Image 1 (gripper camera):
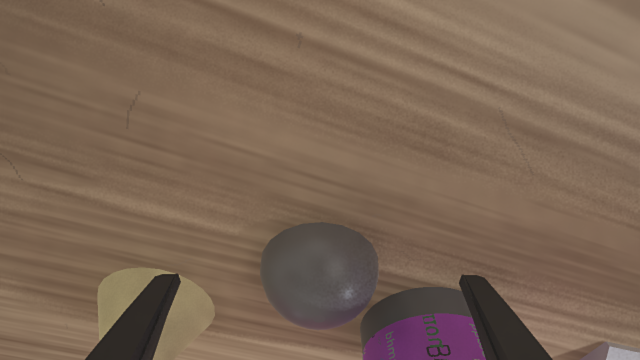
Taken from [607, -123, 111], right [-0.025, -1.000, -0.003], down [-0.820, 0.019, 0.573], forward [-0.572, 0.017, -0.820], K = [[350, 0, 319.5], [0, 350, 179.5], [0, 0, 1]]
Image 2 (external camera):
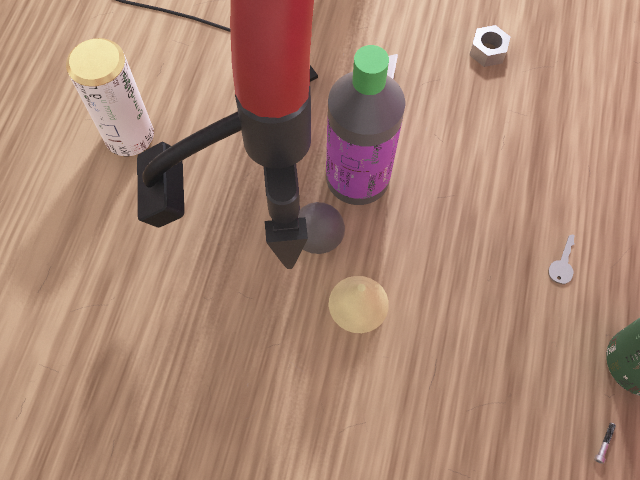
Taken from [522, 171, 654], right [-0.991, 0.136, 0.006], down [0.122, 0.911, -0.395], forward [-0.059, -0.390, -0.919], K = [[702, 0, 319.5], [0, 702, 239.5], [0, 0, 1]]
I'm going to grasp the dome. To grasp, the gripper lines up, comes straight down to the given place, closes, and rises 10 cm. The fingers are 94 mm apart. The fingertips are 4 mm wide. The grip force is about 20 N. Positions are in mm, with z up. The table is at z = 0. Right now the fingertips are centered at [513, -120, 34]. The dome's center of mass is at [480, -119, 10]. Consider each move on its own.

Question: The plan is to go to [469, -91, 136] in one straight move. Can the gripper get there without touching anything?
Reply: Yes

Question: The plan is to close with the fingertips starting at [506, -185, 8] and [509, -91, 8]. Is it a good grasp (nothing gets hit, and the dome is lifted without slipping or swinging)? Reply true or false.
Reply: false

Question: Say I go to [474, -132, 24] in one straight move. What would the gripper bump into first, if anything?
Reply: The bottle
